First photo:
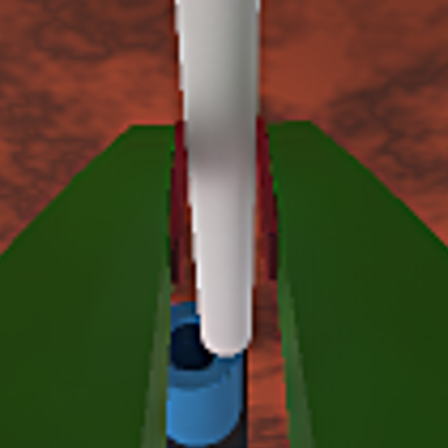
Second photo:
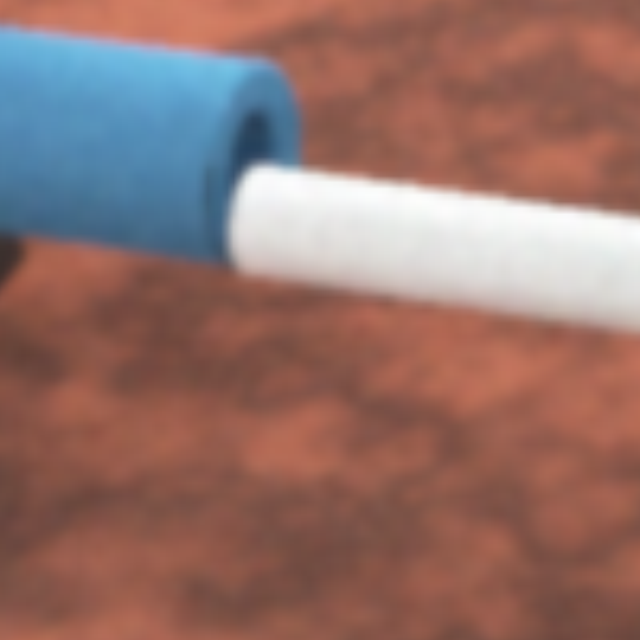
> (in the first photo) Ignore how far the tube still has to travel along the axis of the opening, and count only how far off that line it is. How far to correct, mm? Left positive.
6.7 mm

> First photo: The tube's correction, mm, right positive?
-6.7 mm
